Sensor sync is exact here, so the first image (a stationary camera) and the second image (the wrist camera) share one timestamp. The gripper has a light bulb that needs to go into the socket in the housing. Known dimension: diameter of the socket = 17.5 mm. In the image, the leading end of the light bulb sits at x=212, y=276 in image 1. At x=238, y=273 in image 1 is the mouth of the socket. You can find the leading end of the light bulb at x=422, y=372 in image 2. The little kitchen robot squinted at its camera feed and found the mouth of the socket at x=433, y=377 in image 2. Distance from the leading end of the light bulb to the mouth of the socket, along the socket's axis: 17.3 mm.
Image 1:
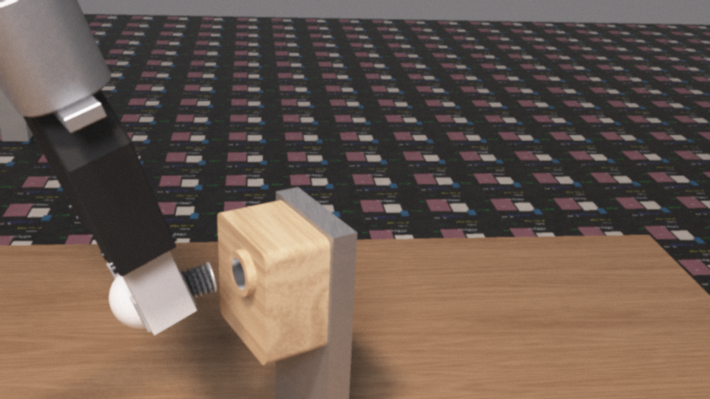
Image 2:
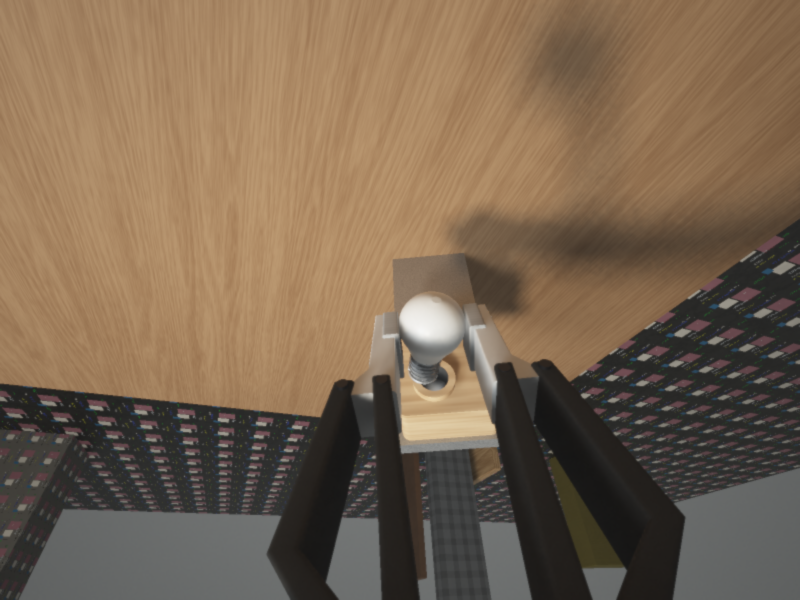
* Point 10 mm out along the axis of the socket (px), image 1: x=221, y=278
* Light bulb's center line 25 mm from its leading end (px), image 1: x=165, y=290
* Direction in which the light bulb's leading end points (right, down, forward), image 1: [0.93, -0.25, 0.28]
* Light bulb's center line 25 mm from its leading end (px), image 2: x=428, y=341
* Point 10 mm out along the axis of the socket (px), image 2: x=433, y=368
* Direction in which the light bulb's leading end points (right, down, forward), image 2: [-0.08, 0.76, 0.65]
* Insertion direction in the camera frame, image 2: [0.09, 0.65, 0.76]
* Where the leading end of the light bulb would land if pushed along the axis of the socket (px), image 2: x=424, y=387
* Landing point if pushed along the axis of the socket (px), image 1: x=243, y=269

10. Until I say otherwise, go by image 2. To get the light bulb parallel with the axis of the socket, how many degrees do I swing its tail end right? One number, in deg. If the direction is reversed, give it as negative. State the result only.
-9

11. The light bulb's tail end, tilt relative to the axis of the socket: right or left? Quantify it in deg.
9° right

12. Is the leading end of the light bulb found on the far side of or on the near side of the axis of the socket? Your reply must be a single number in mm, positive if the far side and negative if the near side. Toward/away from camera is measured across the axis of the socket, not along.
-6

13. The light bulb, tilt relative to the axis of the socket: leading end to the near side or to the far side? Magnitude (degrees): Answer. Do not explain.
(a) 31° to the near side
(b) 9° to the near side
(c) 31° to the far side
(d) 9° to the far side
b

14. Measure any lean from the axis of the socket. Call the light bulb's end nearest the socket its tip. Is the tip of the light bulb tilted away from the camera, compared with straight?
No

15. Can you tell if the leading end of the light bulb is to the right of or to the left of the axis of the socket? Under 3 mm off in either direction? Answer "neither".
Left
